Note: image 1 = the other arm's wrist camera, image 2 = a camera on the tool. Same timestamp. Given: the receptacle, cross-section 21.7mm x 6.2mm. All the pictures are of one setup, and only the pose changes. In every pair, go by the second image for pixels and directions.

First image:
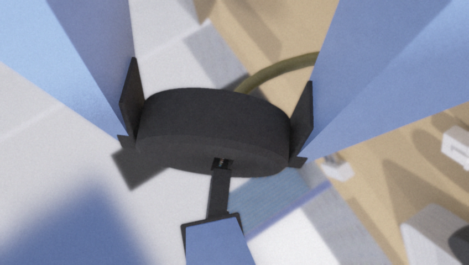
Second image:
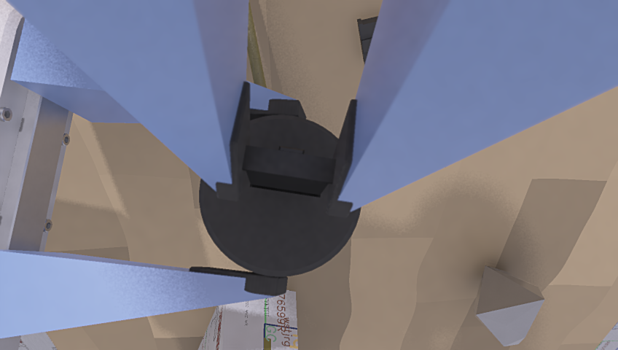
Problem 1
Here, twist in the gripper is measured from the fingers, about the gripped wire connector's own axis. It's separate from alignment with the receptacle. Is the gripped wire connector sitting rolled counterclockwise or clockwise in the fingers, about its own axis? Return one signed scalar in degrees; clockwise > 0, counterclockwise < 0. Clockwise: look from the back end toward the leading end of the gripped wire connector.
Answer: 0

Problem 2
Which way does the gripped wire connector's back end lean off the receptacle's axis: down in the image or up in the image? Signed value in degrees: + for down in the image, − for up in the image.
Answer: 0

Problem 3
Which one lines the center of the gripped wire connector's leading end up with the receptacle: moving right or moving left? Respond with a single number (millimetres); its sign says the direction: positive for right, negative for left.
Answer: 0.0

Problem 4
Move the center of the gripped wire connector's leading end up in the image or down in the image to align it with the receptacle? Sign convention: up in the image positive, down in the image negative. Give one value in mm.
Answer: 0.0

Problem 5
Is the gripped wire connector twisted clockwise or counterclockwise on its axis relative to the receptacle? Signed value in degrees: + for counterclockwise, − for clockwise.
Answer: 0
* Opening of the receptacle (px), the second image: [286, 182]

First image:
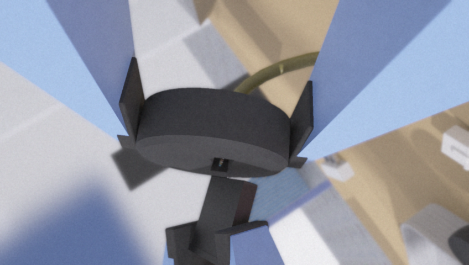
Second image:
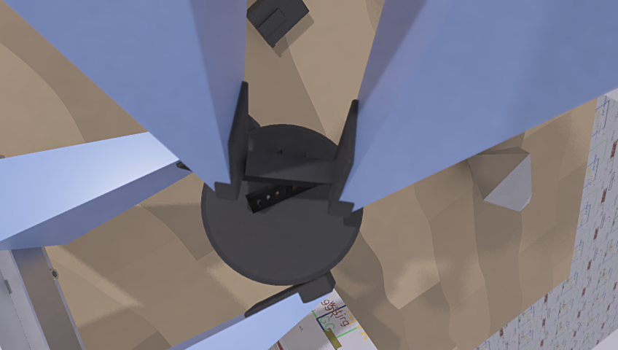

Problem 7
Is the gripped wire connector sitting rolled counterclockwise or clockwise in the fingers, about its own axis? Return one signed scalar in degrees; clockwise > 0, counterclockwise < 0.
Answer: -4

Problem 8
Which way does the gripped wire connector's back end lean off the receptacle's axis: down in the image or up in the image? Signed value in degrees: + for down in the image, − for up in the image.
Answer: 6

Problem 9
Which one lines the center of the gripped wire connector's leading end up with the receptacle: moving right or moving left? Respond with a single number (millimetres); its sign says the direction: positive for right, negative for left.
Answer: 2.0

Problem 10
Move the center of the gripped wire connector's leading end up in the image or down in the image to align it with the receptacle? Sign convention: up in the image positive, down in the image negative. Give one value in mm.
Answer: -4.0

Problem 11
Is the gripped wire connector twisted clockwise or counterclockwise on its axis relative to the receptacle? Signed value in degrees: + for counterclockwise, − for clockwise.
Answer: -28
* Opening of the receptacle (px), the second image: [281, 190]

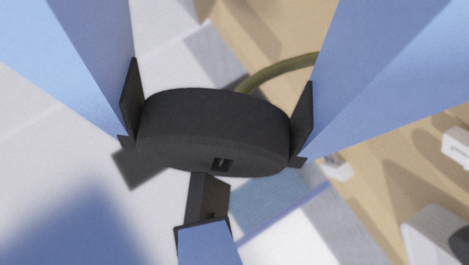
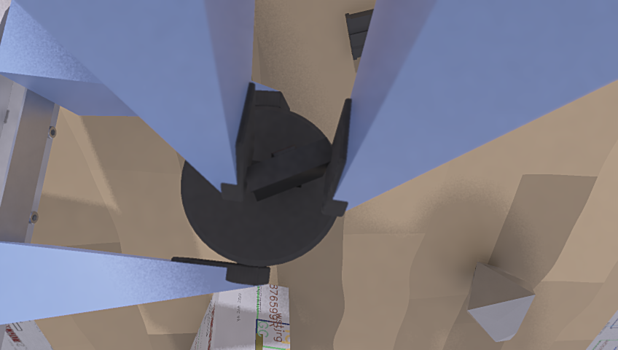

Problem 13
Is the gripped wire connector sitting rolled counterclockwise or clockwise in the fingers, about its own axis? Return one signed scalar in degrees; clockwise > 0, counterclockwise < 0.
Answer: -30

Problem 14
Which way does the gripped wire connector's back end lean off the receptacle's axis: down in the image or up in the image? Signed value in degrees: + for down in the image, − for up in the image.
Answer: 0

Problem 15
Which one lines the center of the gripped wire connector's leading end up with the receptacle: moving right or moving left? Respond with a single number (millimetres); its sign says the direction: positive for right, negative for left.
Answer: -5.8

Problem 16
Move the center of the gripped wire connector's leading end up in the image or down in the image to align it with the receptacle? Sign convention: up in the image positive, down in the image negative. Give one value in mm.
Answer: 3.0

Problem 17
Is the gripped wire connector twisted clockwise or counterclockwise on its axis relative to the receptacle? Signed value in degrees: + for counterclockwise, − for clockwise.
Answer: 30
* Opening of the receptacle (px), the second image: [267, 172]

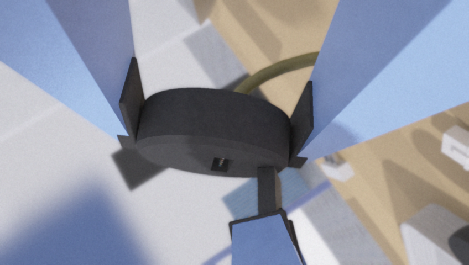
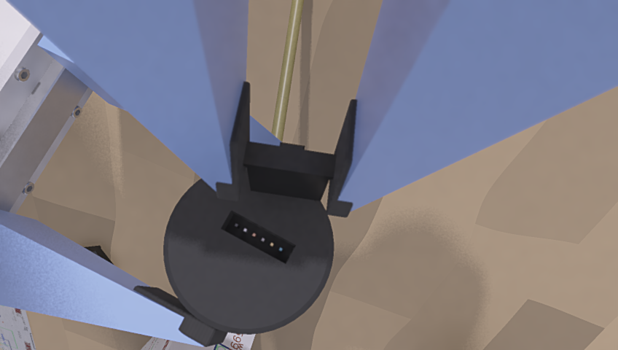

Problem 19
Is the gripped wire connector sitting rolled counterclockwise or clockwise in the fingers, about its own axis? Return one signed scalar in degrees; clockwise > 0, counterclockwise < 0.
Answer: 0

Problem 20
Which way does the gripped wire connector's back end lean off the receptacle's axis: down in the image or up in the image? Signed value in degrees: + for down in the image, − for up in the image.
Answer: -7

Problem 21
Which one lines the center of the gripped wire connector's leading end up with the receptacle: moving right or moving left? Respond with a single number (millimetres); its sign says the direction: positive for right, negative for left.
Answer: -8.3

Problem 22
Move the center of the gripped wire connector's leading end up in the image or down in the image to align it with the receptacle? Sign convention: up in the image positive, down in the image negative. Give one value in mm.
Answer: -14.7

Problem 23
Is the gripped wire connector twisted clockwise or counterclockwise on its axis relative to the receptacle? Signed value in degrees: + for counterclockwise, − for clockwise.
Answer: 20
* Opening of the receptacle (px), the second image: [258, 236]
